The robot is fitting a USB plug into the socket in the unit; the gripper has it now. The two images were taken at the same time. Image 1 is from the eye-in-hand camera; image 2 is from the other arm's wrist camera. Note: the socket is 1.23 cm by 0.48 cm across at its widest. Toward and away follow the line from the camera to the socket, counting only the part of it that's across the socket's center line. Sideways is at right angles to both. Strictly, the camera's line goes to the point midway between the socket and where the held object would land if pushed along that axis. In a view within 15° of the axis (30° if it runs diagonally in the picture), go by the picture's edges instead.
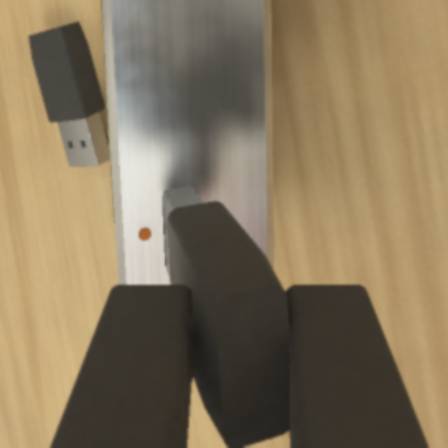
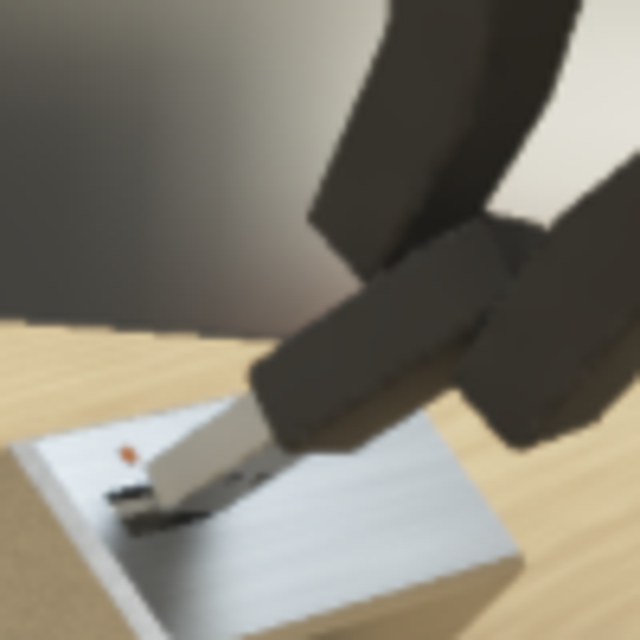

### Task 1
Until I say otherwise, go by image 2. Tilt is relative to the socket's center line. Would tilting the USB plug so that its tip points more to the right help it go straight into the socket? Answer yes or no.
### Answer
yes
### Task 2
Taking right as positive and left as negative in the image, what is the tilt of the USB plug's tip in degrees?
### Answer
-15°
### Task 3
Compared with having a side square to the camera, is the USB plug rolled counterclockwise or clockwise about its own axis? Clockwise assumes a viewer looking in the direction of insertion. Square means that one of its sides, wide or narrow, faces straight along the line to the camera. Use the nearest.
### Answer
clockwise
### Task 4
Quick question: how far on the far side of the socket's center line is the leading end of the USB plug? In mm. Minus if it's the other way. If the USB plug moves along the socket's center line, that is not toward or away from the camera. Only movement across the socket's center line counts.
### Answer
1
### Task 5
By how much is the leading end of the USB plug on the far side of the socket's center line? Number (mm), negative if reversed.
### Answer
1
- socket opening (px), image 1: (178, 230)
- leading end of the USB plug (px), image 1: (179, 228)
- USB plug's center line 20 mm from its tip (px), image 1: (214, 292)
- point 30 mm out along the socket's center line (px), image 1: (187, 409)
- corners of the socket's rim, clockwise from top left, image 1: (161, 194), (193, 191), (195, 264), (164, 267)
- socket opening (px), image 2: (160, 504)
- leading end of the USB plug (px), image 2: (183, 488)
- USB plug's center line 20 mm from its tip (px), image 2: (378, 360)
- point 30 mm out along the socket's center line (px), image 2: (383, 247)
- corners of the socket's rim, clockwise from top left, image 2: (101, 492), (187, 472), (217, 516), (132, 538)
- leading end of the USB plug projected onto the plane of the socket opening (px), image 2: (171, 502)
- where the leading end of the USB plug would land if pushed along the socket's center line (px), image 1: (178, 221)
